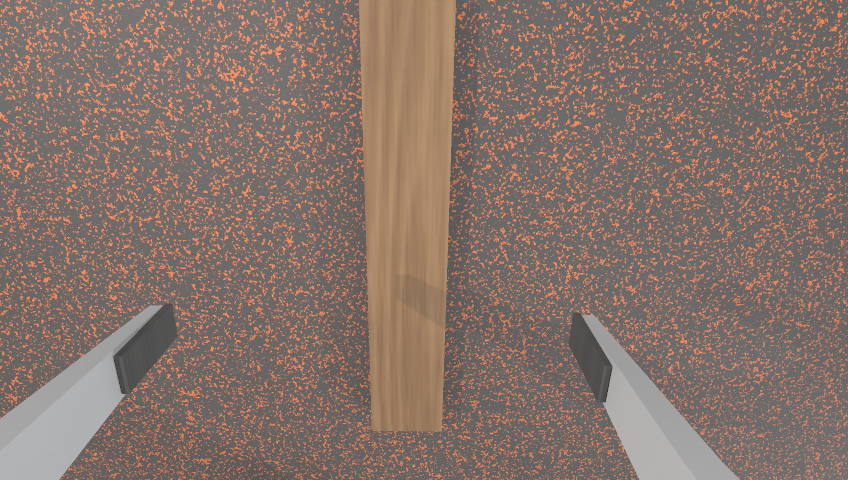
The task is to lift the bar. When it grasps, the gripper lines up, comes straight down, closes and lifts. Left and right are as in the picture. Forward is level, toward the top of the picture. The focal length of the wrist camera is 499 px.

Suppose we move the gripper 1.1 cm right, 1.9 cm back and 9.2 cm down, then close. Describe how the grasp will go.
It's held firmly, and lifts cleanly.

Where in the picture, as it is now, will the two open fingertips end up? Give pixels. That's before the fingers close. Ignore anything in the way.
(299, 254) and (531, 259)
